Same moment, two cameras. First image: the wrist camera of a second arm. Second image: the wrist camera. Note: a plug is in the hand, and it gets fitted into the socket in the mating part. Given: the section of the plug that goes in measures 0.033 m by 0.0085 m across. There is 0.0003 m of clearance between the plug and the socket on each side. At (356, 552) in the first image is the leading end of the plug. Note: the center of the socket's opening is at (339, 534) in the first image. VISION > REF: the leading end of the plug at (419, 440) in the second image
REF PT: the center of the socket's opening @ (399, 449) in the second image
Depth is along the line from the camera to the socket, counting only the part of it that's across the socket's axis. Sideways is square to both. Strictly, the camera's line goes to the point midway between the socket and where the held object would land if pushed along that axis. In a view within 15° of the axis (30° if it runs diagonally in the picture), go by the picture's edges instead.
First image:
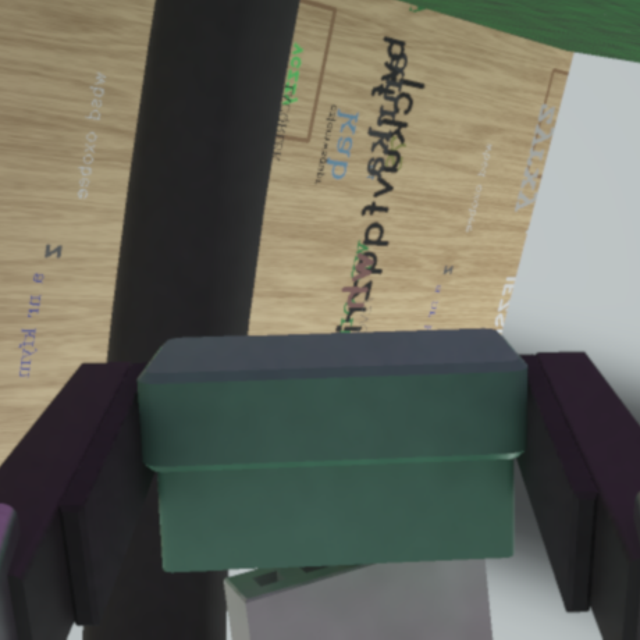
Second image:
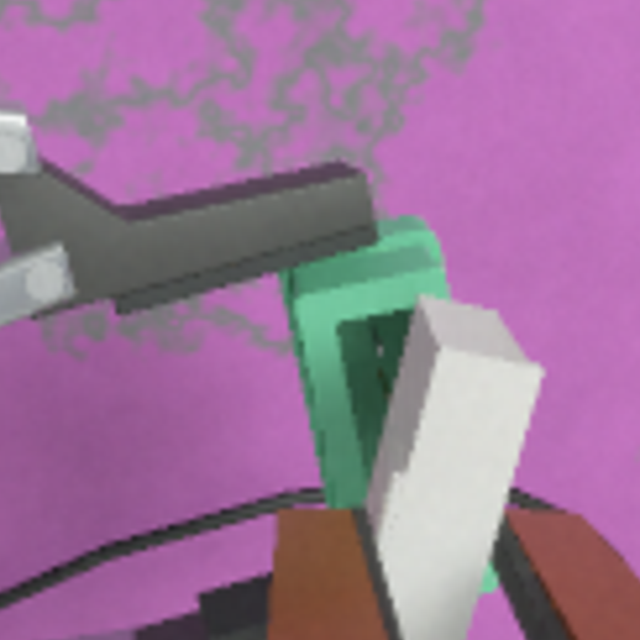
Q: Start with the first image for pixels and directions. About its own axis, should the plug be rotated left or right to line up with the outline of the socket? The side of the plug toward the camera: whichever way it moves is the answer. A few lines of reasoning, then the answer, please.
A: Across its leading end, its midline runs from (233, 588) to (465, 520)
Matched to the socket, that would run from (228, 568) to (483, 537)
So it's rolled about 24° right
=> left
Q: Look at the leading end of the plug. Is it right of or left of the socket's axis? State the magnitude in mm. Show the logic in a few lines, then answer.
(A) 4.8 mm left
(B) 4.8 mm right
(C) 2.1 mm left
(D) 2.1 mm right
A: Leading end at (356, 552), socket at (339, 534)
Gap along the axis ≈ 3.5 mm
Pushed straight in, it lands at (355, 526)
Its miss has a component of 16.5 px right
Scale that way ≈ 7.88 px/mm
Offset = 16.5 / 7.88 = 2.1 mm
=> D
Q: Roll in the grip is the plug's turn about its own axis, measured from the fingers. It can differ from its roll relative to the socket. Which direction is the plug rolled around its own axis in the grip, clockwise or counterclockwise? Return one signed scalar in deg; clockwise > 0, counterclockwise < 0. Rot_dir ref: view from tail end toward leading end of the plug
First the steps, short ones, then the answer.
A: Across its leading end, its midline runs from (233, 588) to (465, 520)
Square in the fingers, that would run from (228, 579) to (475, 527)
So it's rolled about 11° clockwise
=> 11
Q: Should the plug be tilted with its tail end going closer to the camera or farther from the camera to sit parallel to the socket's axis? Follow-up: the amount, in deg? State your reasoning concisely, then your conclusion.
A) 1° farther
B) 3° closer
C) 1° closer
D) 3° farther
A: Leading end at (356, 552)
10 mm back along its center line: (364, 626)
If it were straight, that would be at (358, 624)
The difference has a component of 2.2 px closer to the camera
At about 3.94 px/mm, that's 2.2 / 3.94 = 0.6 mm
Its tail end leans asin(0.6 / 10) = 3° that way, so its leading end points farther from the camera
=> D
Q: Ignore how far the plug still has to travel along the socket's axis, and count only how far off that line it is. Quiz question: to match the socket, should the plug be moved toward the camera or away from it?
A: Toward it
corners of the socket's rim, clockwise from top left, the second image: (334, 322), (415, 306), (461, 568), (386, 581)
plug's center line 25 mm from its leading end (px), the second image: (438, 523)
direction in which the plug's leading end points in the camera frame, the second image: [0.15, -0.24, 0.96]
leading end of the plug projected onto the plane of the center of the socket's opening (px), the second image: (415, 429)
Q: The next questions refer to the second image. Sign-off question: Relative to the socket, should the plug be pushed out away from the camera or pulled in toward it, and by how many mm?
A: Out away from the camera, 1.8 mm
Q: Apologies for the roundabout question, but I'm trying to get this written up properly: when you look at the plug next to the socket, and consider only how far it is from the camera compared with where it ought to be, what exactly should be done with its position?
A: Move it farther from the camera
